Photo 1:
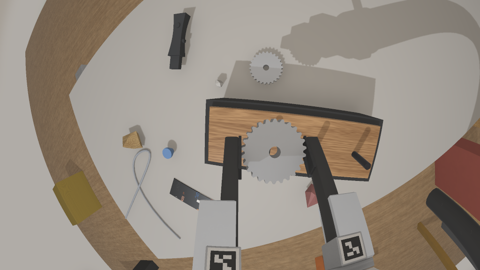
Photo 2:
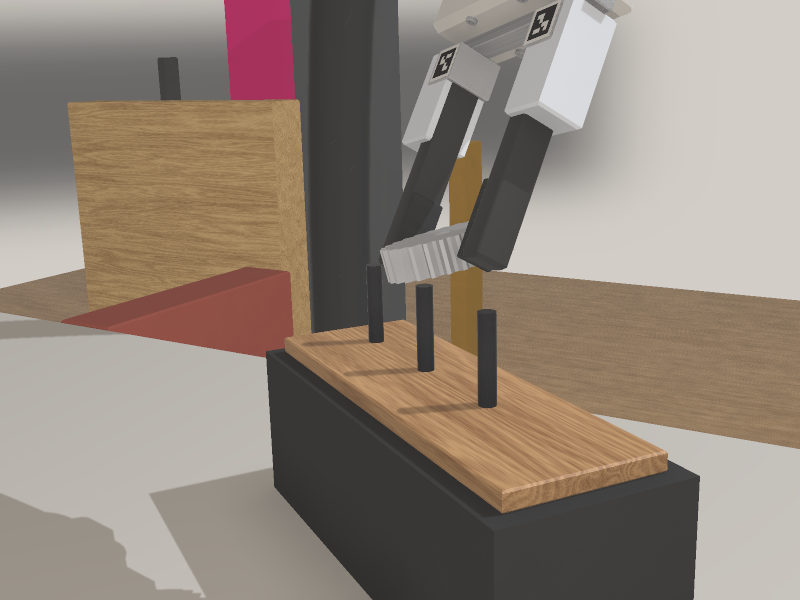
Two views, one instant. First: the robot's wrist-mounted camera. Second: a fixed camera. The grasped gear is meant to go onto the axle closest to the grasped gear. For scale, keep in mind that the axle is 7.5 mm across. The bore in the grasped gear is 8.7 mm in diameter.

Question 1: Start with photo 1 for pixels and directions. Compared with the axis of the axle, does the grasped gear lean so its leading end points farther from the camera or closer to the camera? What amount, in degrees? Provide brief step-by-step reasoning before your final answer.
Leading end at [271, 149]
10 mm back along its center line: [274, 151]
If it were straight, that would be at [271, 153]
The difference has a component of 2.3 px closer to the camera
At about 1.28 px/mm, that's 2.3 / 1.28 = 1.8 mm
Its tail end leans asin(1.8 / 10) = 10° that way, so its leading end points farther from the camera
=> 10° farther

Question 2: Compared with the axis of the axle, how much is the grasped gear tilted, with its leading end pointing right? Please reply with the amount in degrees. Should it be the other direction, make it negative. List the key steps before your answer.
Leading end at [271, 149]
10 mm back along its center line: [274, 151]
If it were straight, that would be at [271, 153]
The difference has a component of 2.4 px right
At about 1.34 px/mm, that's 2.4 / 1.34 = 1.8 mm
Its tail end leans asin(1.8 / 10) = 10° that way, so its leading end points left
=> -10

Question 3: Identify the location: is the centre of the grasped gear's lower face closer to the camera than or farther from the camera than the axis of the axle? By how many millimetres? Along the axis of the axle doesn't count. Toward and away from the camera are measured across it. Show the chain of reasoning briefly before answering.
Photo 1: leading end at [271, 149], axle at [265, 156]
Photo 2: leading end at [451, 265], axle at [486, 311]
Let g be the gap along the axis, d the offset away from photo 1's camera, and s the offset to the right in photo 1
s ≈ 4.6 mm
In photo 1 it looks -5.9 mm out along the axis: 0.34 g + 0.94 d - 0.04 s = -5.9
In photo 2 it looks 17.5 mm out along the axis: 0.97 g + 0.12 d + 0.22 s = 17.5
Solving: g = 18.6 mm, d = -12.8 mm
=> 12.8 mm closer

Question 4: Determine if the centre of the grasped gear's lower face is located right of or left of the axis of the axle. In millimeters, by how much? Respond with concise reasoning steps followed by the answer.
Leading end at [271, 149], axle at [265, 156]
Gap along the axis ≈ 18.7 mm
Pushed straight on, it lands at [272, 143]
Its miss has a component of 5.1 px right
Scale that way ≈ 1.1 px/mm
Offset = 5.1 / 1.1 = 4.6 mm
=> 4.6 mm right

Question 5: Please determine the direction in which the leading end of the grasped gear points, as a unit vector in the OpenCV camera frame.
[0.00, -0.06, 1.00]

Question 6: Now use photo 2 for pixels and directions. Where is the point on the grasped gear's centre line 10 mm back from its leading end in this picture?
[444, 239]

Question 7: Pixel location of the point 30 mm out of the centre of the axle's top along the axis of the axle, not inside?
[486, 234]

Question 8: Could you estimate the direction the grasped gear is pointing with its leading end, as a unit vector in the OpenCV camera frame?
[0.26, 0.95, 0.14]

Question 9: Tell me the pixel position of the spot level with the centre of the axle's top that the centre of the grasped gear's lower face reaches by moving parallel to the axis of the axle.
[451, 312]

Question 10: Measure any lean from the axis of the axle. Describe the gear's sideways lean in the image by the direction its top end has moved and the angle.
Left, 14°

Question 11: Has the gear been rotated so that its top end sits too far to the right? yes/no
no
